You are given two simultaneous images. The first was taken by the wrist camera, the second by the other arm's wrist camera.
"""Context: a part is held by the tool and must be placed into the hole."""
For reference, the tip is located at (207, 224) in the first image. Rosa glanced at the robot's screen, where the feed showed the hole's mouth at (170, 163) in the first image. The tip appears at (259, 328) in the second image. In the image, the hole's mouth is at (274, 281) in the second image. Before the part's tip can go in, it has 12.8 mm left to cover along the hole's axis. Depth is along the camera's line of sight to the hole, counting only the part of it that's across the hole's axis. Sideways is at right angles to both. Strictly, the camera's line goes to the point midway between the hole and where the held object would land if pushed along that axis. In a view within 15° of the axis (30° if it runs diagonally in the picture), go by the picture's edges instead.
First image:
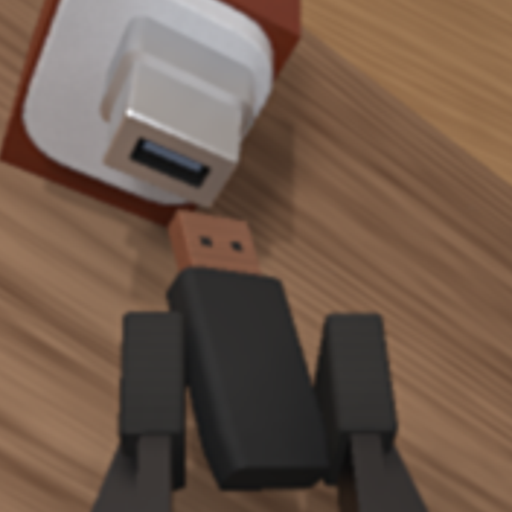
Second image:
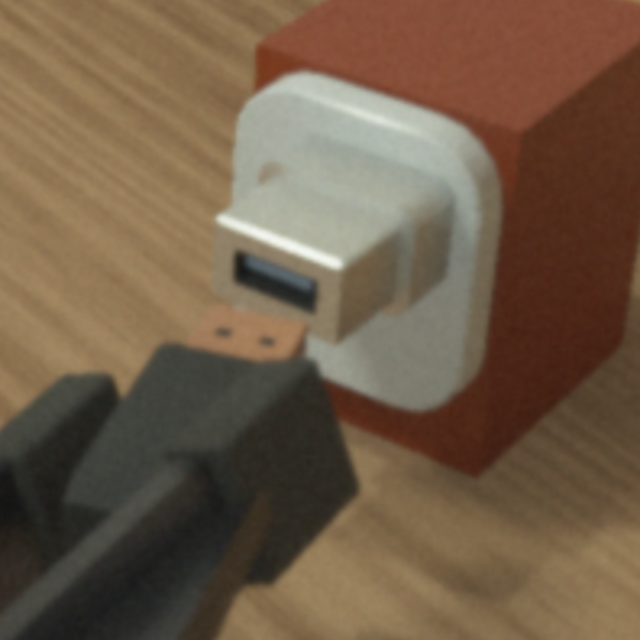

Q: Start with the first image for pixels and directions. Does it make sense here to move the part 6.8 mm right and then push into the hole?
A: No. That move goes the wrong way. Swing the part's back end 16 degrees left and 5 degrees toward the camera, pivoting on its tip. Move the part 6.8 mm left. Then guide it straight in.
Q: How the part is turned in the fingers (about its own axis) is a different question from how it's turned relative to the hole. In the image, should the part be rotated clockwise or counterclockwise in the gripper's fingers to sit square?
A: counterclockwise
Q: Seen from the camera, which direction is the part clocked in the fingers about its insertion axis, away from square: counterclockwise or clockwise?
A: clockwise
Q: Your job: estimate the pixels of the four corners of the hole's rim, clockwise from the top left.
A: (139, 135), (212, 168), (199, 189), (127, 159)
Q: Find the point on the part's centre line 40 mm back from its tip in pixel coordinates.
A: (268, 450)
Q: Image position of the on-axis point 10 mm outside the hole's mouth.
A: (165, 206)
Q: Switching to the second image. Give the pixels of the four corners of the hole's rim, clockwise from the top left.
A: (233, 247), (319, 281), (316, 316), (232, 282)
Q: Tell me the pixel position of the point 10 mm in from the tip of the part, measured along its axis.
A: (232, 372)
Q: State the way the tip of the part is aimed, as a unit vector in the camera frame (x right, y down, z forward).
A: [0.40, -0.54, 0.74]
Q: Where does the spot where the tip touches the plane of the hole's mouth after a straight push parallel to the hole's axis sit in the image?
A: (319, 282)
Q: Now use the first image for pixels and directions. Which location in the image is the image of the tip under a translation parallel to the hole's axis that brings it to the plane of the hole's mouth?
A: (212, 169)
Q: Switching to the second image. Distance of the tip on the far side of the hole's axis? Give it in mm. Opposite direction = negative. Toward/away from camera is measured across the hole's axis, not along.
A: -5.9
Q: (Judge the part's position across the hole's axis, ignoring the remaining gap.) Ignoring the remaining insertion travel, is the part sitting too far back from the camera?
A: No.
